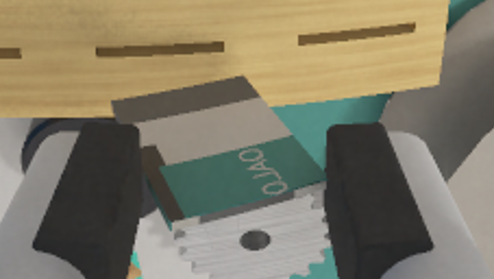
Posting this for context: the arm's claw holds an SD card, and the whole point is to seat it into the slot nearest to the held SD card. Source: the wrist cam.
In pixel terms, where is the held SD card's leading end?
[178, 92]

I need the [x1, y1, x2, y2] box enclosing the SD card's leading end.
[110, 74, 243, 110]

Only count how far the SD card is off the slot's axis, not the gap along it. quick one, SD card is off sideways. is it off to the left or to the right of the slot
to the right

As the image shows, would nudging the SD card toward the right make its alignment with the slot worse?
Yes

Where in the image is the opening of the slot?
[160, 50]

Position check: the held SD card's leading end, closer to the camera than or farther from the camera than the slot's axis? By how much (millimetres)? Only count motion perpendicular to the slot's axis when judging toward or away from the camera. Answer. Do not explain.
0.5 mm farther

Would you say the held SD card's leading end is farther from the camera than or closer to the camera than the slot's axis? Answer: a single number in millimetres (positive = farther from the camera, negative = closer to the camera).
0.5

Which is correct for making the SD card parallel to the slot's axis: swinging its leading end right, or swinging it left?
right

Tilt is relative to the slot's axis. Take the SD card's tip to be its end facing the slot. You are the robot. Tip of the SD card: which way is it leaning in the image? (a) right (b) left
b

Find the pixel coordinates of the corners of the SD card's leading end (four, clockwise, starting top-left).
[110, 100], [243, 74], [242, 84], [111, 110]

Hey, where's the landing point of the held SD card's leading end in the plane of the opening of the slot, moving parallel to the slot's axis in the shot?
[172, 51]

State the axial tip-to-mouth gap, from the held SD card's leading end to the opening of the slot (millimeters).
14.4
